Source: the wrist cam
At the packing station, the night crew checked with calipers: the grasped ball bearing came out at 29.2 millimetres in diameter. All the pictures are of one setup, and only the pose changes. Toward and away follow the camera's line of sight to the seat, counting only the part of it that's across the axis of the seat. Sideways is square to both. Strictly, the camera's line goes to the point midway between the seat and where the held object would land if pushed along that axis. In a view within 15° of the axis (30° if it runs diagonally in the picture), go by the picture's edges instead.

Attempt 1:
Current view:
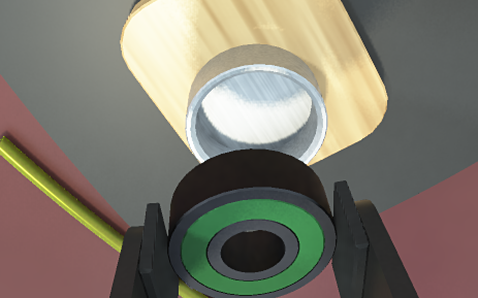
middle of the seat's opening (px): (256, 129)
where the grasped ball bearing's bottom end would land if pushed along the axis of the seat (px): (244, 125)
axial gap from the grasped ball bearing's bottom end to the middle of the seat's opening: 30.1 mm

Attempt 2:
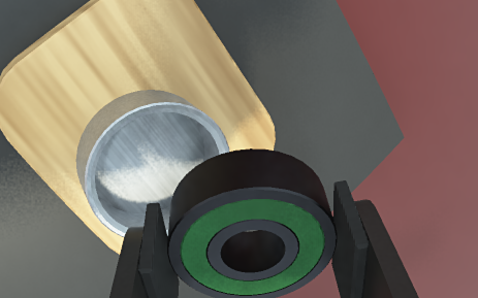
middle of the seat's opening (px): (161, 176)
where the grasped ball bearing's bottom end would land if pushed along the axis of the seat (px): (200, 166)
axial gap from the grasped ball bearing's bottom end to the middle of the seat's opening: 23.5 mm

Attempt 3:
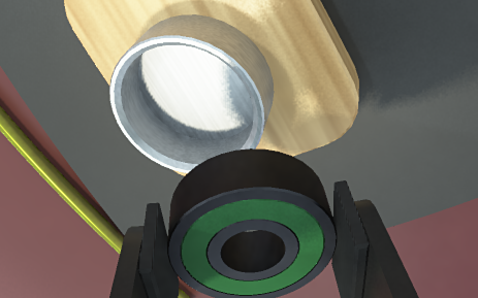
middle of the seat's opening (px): (182, 111)
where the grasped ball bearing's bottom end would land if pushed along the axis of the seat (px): (264, 162)
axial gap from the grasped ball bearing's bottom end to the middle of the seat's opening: 15.5 mm

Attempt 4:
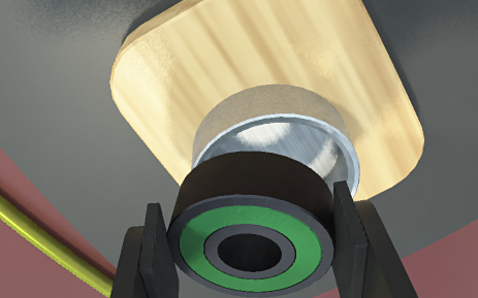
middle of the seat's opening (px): (276, 187)
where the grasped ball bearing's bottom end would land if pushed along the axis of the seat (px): (253, 185)
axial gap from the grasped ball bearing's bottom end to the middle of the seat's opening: 7.0 mm

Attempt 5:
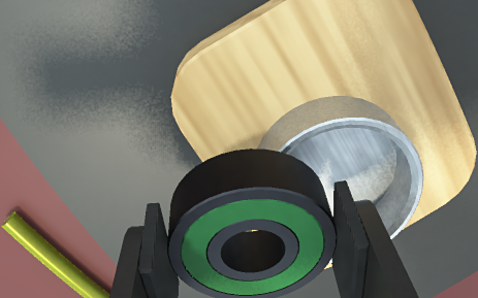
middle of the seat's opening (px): (342, 197)
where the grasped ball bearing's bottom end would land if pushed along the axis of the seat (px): (247, 203)
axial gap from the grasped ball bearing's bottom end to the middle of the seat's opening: 2.8 mm

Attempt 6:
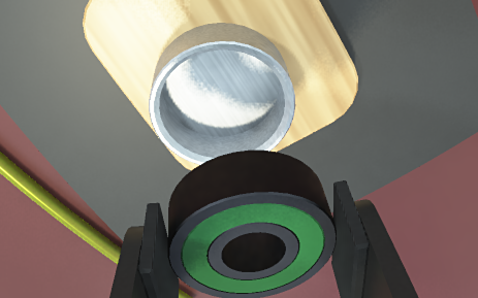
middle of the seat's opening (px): (222, 109)
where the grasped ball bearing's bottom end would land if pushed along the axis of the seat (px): (237, 125)
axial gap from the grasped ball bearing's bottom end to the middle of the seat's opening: 29.7 mm

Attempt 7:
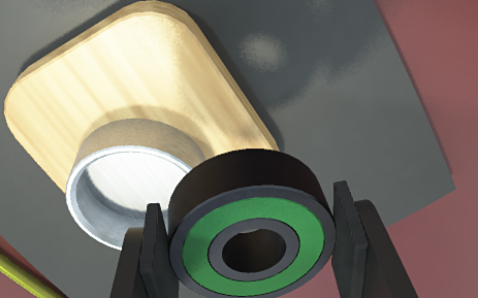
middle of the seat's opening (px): (136, 205)
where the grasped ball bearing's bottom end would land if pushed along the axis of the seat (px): (240, 155)
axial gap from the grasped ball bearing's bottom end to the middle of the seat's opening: 18.5 mm

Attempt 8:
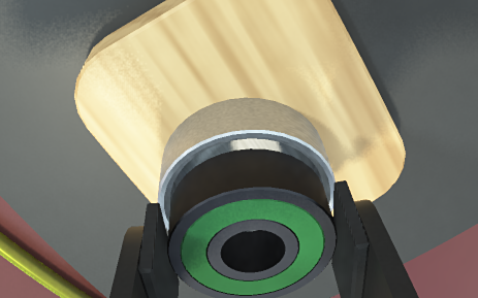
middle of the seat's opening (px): (248, 205)
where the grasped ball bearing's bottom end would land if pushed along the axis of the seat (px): (248, 205)
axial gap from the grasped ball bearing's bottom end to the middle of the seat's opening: 1.7 mm
